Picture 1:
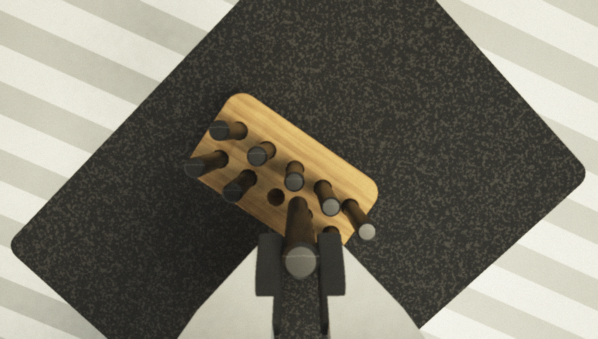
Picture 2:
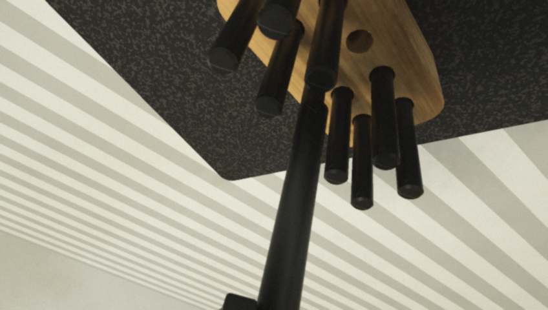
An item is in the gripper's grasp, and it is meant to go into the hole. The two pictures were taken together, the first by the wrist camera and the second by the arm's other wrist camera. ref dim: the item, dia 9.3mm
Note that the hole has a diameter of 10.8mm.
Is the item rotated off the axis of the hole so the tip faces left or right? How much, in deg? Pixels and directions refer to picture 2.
Right, 1°
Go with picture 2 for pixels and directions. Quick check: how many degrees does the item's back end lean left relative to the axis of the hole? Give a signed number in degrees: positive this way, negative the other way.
1
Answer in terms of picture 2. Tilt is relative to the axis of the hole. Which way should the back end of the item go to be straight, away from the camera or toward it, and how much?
Toward the camera, 2 degrees.
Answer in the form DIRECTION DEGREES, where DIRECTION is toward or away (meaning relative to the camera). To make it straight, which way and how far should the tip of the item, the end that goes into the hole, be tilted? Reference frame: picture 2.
away 2
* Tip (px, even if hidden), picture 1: (297, 205)
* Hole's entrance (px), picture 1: (275, 197)
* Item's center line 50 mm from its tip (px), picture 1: (299, 232)
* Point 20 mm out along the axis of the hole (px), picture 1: (273, 204)
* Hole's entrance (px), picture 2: (359, 42)
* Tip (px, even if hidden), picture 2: (314, 108)
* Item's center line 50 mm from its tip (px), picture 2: (288, 251)
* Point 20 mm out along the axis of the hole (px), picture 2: (358, 70)
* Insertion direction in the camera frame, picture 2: [0.19, -0.75, 0.63]
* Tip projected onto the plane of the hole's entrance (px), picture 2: (325, 40)
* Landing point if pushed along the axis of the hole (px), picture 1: (297, 190)
